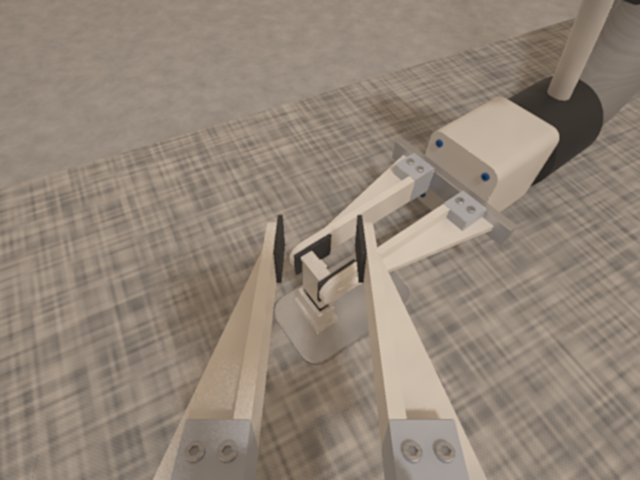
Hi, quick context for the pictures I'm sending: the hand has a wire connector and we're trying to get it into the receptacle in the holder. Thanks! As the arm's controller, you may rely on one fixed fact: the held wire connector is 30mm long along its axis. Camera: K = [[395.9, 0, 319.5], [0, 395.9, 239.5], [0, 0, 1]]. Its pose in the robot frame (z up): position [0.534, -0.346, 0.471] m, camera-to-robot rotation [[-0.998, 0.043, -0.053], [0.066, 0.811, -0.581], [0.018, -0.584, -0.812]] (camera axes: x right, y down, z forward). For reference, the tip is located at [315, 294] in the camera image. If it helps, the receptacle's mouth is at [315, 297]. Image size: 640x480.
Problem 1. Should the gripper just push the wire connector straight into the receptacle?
Yes. It's lined up and straight, so slide it straight in.
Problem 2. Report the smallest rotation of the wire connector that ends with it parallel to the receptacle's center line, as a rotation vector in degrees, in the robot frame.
[0, 0, 0]
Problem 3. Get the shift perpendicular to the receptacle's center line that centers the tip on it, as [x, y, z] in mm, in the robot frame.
[0.0, -0.1, 0.0]
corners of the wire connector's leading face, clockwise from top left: [302, 286], [312, 280], [329, 302], [319, 308]
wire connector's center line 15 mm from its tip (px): [316, 281]
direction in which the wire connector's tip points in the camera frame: [-0.02, 0.58, 0.81]
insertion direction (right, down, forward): [-0.02, 0.58, 0.81]
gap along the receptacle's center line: 4.1 mm
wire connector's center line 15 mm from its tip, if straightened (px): [316, 281]
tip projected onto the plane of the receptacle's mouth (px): [315, 297]
